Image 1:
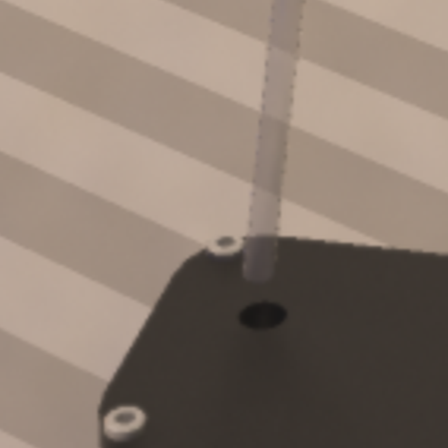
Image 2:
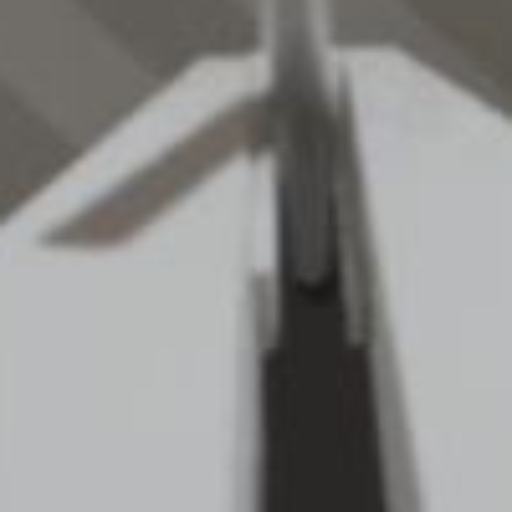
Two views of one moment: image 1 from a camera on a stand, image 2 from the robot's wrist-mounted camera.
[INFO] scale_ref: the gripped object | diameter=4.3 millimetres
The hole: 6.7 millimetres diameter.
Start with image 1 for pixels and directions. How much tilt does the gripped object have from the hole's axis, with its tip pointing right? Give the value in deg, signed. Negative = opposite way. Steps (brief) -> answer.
Tip at (258, 274)
30 mm back along its center line: (278, 87)
If it were straight, that would be at (253, 93)
The difference has a component of 24.9 px right
At about 7.41 px/mm, that's 24.9 / 7.41 = 3.4 mm
Its rear end leans asin(3.4 / 30) = 7° that way, so its tip points left
=> -7
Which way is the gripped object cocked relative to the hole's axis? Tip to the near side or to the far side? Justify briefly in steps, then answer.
Tip at (258, 274)
30 mm back along its center line: (278, 87)
If it were straight, that would be at (253, 93)
The difference has a component of 5.8 px to the far side
At about 3.77 px/mm, that's 5.8 / 3.77 = 1.5 mm
Its rear end leans asin(1.5 / 30) = 3° that way, so its tip points to the near side
=> near side
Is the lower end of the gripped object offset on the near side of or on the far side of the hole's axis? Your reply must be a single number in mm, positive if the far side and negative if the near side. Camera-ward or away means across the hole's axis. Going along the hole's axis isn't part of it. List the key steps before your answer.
Tip at (258, 274), hole at (262, 315)
Gap along the axis ≈ 5.9 mm
Pushed straight in, it lands at (258, 308)
Its miss has a component of 7.1 px to the far side
Scale that way ≈ 4.08 px/mm
Offset = 7.1 / 4.08 = 1.7 mm
=> 1.7
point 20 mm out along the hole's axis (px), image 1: (260, 196)
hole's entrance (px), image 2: (319, 282)
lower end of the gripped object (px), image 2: (310, 267)
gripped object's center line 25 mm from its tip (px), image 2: (308, 243)
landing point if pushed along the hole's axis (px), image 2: (315, 269)
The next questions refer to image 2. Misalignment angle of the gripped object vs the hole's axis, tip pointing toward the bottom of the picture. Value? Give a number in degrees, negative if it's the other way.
3
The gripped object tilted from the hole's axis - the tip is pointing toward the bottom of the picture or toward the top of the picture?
down
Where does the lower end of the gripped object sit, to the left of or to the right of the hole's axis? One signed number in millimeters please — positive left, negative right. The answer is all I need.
0.6
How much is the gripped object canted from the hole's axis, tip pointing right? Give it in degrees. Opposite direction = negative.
-6
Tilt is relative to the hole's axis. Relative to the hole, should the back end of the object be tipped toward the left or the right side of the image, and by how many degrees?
Toward the left side, 6 degrees
